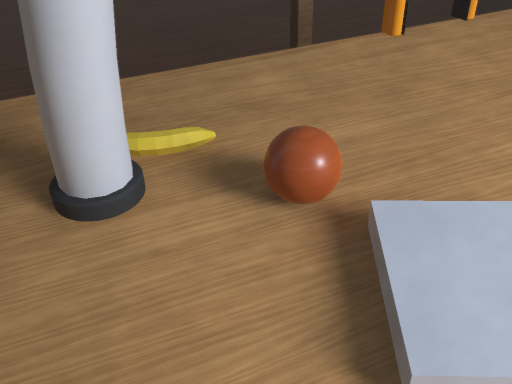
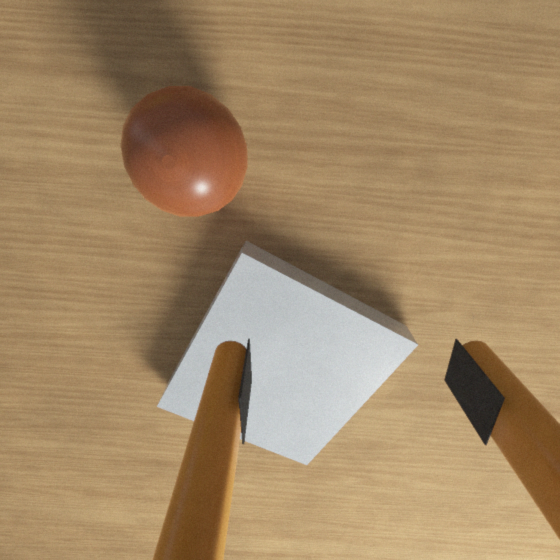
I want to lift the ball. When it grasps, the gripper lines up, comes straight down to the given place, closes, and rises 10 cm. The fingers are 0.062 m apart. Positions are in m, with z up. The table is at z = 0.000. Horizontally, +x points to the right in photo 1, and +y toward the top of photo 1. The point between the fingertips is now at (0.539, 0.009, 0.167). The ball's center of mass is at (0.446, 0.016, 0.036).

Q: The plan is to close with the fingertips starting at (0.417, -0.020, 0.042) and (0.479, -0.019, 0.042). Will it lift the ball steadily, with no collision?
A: No.
